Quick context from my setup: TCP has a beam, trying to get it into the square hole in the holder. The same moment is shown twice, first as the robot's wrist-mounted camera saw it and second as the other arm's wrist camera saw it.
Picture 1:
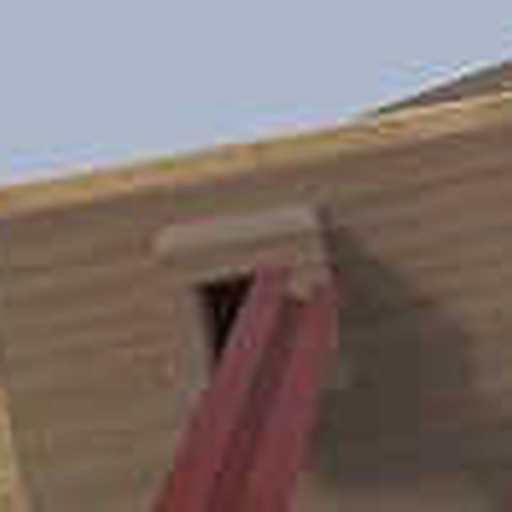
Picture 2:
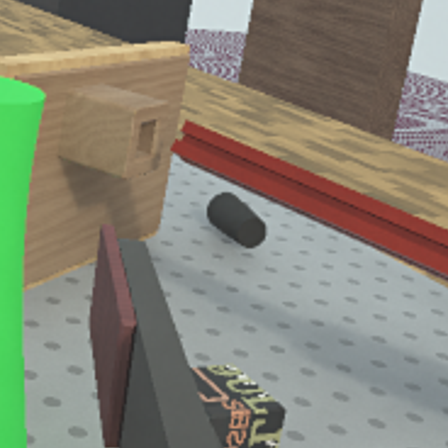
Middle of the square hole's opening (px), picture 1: (250, 322)
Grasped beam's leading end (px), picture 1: (290, 314)
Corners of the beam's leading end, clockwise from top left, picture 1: (262, 261), (344, 288), (318, 366), (237, 340)
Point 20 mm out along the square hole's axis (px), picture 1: (251, 354)
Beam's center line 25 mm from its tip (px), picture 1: (268, 379)
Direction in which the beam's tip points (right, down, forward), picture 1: [0.10, -0.27, 0.96]
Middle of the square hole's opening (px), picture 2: (147, 140)
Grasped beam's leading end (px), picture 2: (184, 140)
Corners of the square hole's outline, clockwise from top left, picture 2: (142, 125), (159, 121), (153, 155), (136, 160)
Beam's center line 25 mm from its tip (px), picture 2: (258, 172)
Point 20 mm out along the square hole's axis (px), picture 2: (209, 159)
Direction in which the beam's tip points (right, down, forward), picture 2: [-0.72, -0.32, 0.62]
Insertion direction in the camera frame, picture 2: [-0.82, -0.23, 0.53]
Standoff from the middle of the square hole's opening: 9.2 mm
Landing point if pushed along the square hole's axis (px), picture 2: (157, 132)
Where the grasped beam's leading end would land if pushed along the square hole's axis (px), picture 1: (288, 301)
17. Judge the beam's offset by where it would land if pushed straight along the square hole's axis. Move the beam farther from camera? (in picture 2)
No
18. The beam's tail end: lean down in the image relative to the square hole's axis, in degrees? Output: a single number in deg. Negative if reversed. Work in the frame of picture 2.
+6
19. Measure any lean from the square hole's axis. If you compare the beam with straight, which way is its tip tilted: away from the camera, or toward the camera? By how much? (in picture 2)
Away from the camera, 6 degrees
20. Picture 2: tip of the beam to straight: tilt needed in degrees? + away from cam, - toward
-6°
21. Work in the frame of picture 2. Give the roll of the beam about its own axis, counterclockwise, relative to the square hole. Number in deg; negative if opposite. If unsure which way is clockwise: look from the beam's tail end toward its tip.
-28
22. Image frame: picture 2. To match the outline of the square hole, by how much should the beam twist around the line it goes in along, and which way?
Anticlockwise, 28°.
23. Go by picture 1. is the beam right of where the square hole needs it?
yes
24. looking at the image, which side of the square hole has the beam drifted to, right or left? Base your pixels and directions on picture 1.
right
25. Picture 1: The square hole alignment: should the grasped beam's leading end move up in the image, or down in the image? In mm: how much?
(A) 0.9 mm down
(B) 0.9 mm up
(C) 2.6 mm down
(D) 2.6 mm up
C
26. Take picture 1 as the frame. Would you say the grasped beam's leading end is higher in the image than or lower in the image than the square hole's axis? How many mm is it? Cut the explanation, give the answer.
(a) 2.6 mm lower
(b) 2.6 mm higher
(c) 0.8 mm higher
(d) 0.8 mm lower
b
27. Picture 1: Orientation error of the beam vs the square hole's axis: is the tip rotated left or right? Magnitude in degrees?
7° right
